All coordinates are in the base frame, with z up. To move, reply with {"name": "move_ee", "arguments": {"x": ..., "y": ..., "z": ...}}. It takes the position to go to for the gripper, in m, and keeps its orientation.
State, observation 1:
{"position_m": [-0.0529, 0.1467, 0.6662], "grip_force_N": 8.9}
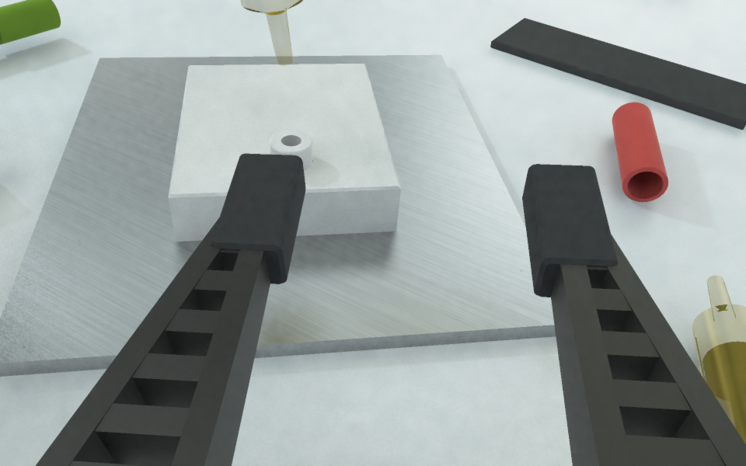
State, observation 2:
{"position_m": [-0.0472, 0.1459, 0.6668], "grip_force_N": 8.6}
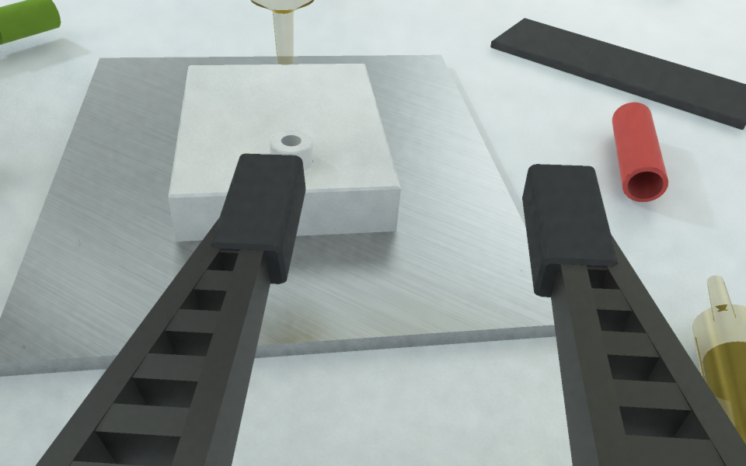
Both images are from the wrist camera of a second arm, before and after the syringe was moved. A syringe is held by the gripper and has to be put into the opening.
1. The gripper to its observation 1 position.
{"name": "move_ee", "arguments": {"x": -0.0529, "y": 0.1467, "z": 0.6662}}

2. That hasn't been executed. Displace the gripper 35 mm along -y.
{"name": "move_ee", "arguments": {"x": -0.0472, "y": 0.1109, "z": 0.6668}}
